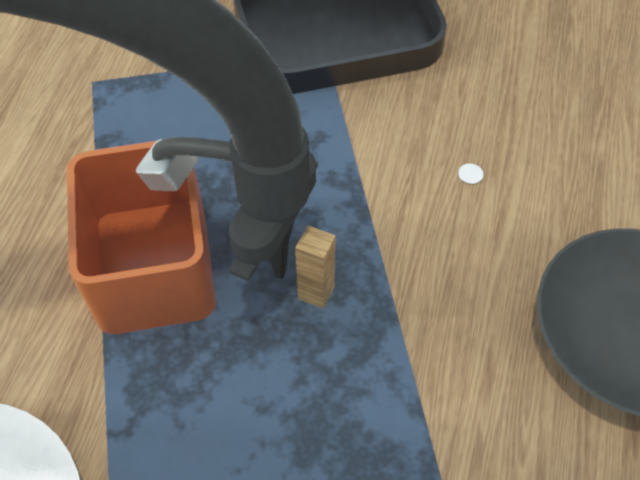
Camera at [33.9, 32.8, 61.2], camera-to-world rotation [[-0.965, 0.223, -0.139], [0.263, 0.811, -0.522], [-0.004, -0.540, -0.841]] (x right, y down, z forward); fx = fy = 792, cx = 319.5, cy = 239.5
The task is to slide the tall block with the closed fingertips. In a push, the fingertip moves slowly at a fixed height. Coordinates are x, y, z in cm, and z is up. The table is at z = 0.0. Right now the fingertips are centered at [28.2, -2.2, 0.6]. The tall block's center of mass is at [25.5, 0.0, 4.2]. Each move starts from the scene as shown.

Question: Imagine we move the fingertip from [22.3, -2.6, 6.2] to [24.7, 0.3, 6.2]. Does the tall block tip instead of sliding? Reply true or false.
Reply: true

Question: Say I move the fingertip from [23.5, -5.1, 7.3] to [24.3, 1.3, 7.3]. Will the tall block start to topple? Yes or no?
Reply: Yes

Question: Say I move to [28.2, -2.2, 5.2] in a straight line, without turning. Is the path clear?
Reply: Yes.

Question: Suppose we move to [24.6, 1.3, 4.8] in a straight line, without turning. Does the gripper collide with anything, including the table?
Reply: Yes.

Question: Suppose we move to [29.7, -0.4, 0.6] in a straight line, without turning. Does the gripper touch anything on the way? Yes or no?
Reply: No

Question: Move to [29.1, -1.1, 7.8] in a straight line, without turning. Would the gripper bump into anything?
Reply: No.
